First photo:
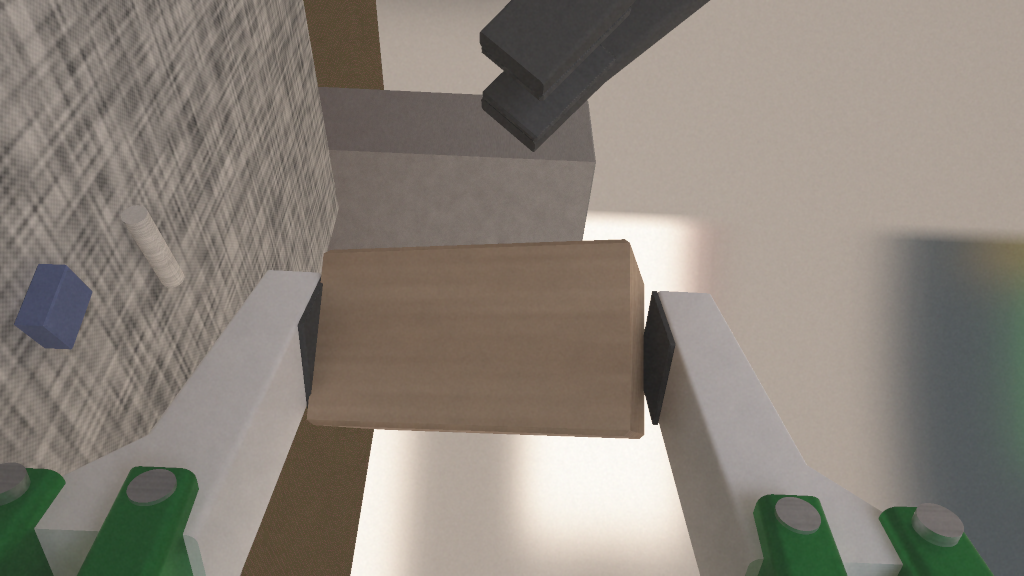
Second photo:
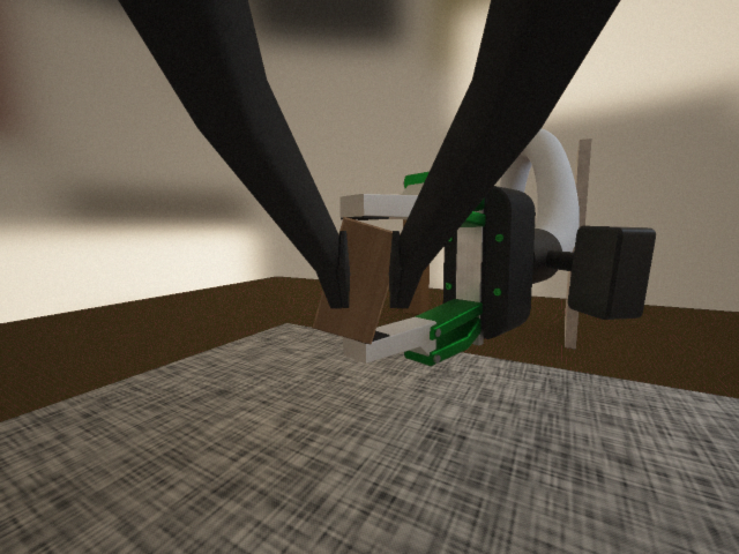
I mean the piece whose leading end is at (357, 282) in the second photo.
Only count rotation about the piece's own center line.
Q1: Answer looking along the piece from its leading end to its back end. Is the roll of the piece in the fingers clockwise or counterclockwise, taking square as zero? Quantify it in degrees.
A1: Clockwise, 17°
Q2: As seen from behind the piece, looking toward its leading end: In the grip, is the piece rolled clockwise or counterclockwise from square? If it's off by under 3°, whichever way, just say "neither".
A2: Counterclockwise
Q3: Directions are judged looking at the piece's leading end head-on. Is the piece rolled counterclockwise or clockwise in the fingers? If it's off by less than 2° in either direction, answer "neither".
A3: Clockwise
